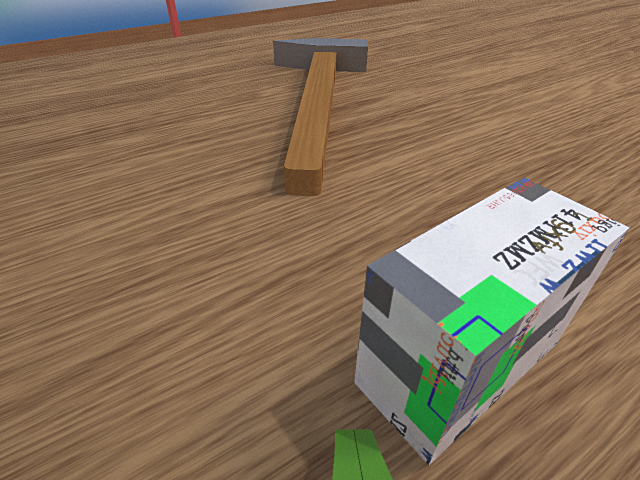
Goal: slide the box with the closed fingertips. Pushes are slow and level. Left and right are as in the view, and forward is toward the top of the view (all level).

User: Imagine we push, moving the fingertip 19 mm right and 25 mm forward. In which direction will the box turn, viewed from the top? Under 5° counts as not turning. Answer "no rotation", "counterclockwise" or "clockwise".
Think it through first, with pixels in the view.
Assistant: The push goes from (353, 436) to (403, 363).
In the view, it goes mostly up.
The center of mass is at (479, 312). Projected to the push's height, it's at (466, 344).
The push's line passes left of the center of mass.
Pushing up, left of the center of mass, turns it clockwise.
Answer: clockwise
